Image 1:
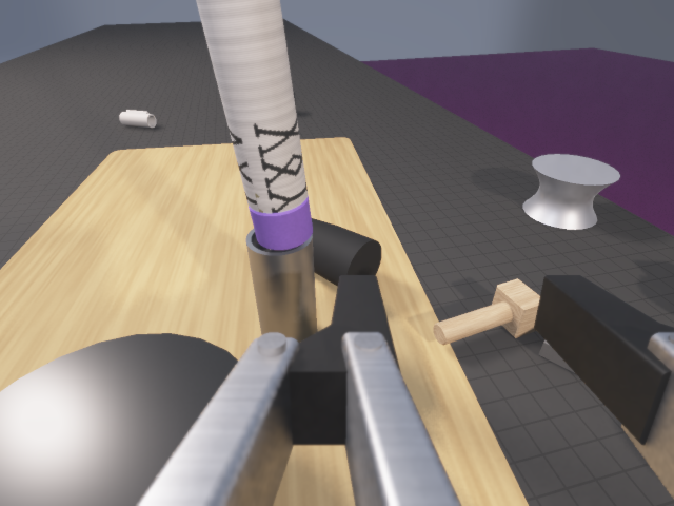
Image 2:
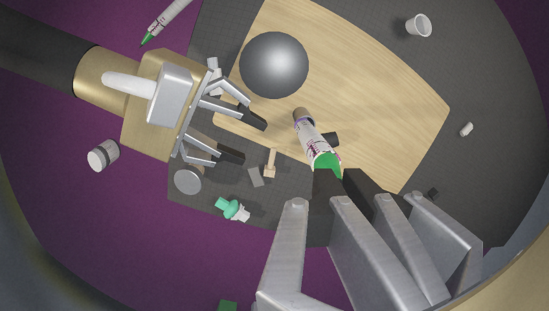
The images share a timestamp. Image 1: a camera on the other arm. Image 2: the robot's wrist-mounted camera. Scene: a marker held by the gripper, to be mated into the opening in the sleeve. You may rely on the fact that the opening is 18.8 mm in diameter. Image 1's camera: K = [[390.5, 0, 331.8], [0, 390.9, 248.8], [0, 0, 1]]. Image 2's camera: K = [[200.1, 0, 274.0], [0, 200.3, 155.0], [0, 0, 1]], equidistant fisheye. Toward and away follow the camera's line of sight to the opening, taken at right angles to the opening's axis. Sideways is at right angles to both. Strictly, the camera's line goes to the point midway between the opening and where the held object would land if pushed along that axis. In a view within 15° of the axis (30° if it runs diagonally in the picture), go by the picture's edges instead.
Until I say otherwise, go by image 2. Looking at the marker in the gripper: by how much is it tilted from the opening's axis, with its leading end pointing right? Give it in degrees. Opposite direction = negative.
-2
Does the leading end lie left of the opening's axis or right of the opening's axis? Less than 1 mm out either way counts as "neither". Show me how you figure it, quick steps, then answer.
Leading end at [302, 125], opening at [306, 125]
Gap along the axis ≈ 3.1 mm
Pushed straight in, it lands at [301, 125]
Its miss has a component of 3.9 px left
Scale that way ≈ 0.89 px/mm
Offset = 3.9 / 0.89 = 4.4 mm
So: left
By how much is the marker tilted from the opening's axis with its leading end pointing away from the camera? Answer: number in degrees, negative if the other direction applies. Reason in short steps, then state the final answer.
Leading end at [302, 125]
50 mm back along its center line: [309, 137]
If it were straight, that would be at [309, 142]
The difference has a component of 4.2 px toward the camera
At about 1.07 px/mm, that's 4.2 / 1.07 = 3.9 mm
Its tail end leans asin(3.9 / 50) = 4° that way, so its leading end points away from the camera
So: +4
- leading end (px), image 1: [285, 235]
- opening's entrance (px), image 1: [279, 236]
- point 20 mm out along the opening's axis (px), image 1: [273, 181]
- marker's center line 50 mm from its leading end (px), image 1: [252, 67]
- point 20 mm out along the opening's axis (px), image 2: [308, 130]
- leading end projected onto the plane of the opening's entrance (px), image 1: [286, 243]
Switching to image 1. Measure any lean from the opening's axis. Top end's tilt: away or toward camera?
toward
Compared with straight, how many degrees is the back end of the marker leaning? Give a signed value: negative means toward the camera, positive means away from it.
-2°
